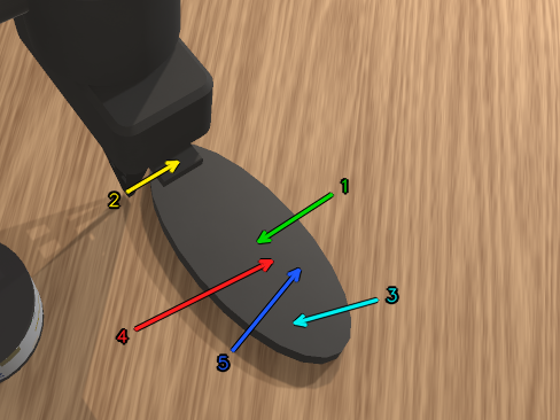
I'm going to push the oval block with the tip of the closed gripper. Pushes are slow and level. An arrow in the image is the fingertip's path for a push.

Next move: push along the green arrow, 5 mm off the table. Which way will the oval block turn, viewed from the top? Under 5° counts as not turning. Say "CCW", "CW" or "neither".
neither
